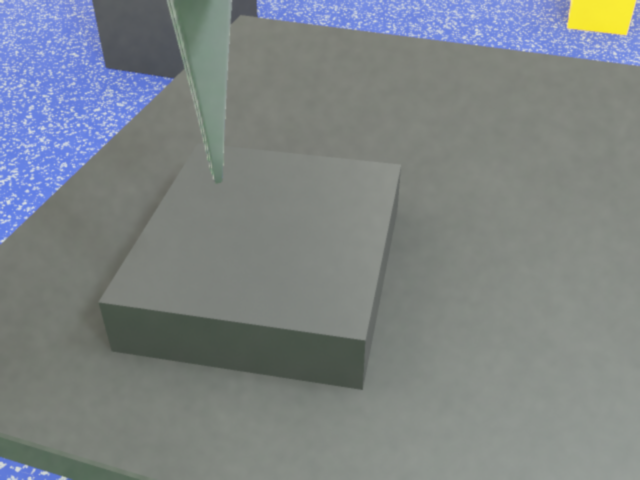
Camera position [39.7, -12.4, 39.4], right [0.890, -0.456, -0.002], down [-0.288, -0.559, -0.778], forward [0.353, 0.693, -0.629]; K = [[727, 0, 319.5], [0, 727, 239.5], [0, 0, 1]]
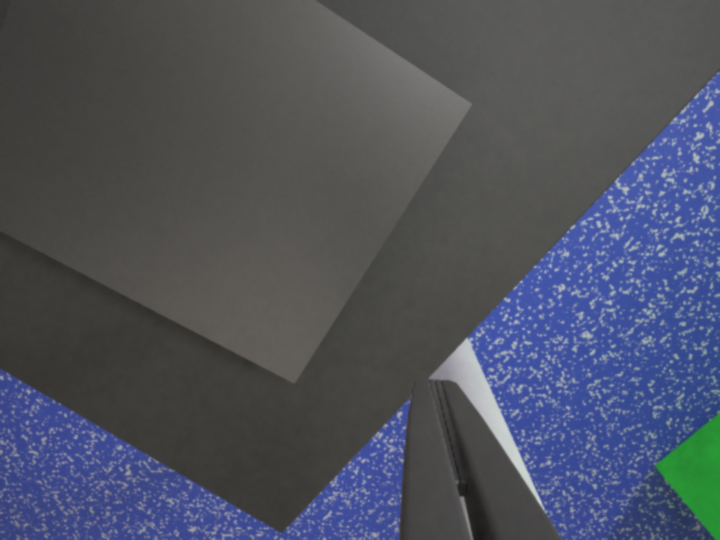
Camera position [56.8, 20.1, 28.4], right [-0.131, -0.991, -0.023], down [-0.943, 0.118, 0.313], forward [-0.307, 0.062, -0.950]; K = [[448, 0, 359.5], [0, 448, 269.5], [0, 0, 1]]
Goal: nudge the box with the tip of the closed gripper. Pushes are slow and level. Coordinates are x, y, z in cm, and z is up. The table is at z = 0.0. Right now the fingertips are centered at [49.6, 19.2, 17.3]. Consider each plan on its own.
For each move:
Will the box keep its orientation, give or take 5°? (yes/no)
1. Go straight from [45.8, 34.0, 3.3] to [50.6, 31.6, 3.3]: yes
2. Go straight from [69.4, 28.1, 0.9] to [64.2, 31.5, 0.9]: no
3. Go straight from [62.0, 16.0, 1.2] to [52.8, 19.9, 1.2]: no
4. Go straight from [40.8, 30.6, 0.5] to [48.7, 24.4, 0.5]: no
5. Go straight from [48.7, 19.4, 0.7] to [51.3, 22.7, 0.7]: yes
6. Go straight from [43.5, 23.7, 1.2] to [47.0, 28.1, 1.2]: no
